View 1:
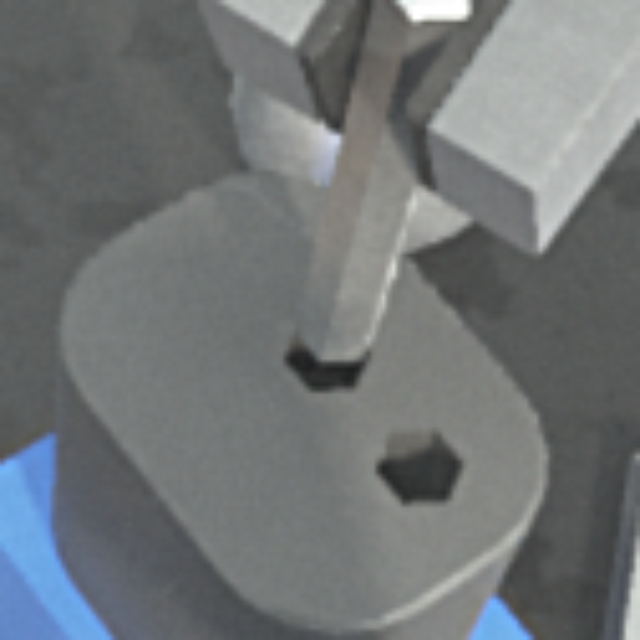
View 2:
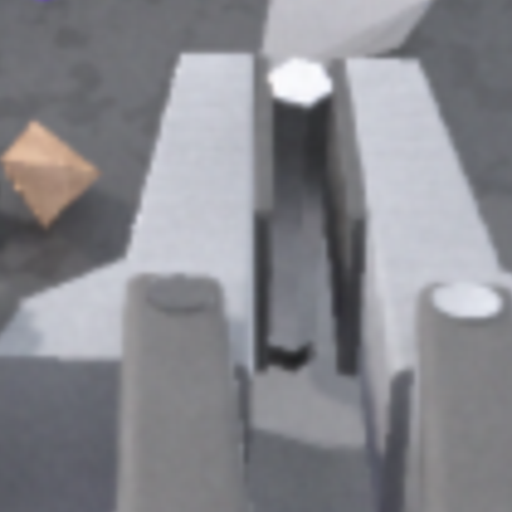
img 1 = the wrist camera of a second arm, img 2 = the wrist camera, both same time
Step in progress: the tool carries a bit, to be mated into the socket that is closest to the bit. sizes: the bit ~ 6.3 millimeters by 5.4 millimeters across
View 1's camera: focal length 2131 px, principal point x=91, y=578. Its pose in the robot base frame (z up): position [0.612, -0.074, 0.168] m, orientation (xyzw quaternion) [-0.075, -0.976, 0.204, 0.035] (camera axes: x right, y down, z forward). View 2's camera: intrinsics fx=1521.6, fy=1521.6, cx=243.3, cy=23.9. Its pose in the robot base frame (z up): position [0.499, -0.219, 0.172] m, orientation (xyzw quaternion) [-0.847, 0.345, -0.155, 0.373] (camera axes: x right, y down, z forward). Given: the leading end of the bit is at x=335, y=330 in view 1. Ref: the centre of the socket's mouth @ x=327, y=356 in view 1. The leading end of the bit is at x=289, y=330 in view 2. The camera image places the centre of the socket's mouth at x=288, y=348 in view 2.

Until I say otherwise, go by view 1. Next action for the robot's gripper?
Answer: It's lined up and straight, so push it straight in.
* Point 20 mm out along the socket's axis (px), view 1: x=368, y=206
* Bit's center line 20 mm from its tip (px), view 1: x=378, y=174
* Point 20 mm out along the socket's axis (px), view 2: x=293, y=235
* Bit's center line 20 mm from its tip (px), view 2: x=294, y=214
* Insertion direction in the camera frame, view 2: [-0.01, 0.74, 0.67]
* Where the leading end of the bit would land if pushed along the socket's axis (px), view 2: x=288, y=349
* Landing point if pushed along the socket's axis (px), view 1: x=328, y=355
